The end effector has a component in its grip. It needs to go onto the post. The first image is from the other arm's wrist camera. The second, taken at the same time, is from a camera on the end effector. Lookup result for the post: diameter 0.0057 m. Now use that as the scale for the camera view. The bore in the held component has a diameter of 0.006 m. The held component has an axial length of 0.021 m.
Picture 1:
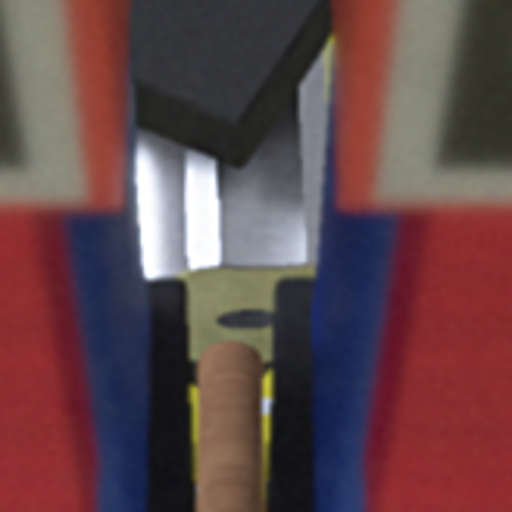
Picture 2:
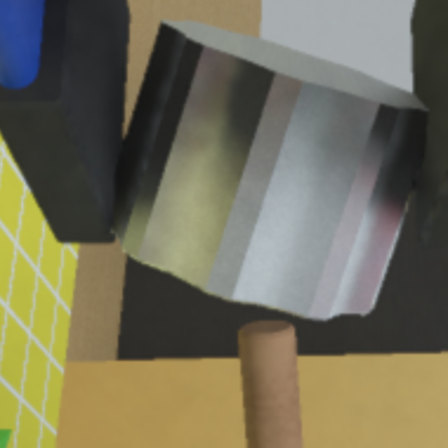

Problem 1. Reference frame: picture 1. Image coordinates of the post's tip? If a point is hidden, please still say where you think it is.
(231, 358)
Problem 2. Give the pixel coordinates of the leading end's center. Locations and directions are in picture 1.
(248, 319)
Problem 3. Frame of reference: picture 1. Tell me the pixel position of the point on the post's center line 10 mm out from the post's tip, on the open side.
(231, 273)
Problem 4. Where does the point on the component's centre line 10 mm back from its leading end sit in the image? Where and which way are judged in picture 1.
(244, 216)
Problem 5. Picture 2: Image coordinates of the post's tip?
(266, 326)
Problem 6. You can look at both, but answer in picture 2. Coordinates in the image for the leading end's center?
(236, 261)
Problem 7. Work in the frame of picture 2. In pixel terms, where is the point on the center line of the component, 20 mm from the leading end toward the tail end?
(297, 73)
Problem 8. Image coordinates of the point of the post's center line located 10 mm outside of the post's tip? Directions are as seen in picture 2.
(258, 229)
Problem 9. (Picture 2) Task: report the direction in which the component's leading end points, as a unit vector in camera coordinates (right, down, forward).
[-0.31, 0.94, 0.14]
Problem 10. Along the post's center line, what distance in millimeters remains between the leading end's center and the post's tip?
6.6 mm
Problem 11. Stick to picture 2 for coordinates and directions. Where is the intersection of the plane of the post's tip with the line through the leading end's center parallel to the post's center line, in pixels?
(241, 324)
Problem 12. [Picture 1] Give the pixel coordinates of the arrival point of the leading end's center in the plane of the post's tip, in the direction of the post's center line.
(248, 376)
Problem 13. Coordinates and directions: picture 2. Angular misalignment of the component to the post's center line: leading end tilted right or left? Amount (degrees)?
left, 22°
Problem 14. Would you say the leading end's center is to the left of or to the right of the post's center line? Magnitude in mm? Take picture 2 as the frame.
left, 2.5 mm
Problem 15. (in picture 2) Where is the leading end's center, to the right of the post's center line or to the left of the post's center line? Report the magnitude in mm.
left, 2.5 mm
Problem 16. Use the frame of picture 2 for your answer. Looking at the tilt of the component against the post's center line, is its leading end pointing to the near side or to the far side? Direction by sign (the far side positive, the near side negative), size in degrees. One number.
3
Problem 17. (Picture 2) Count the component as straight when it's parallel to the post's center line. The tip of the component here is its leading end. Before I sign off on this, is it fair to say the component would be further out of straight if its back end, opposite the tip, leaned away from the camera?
No
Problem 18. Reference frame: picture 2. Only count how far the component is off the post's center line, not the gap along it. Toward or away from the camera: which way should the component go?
Toward the camera
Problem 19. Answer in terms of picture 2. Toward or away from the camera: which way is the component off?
Away from the camera
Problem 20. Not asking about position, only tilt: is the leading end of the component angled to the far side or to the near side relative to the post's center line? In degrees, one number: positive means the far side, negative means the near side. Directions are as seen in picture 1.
22
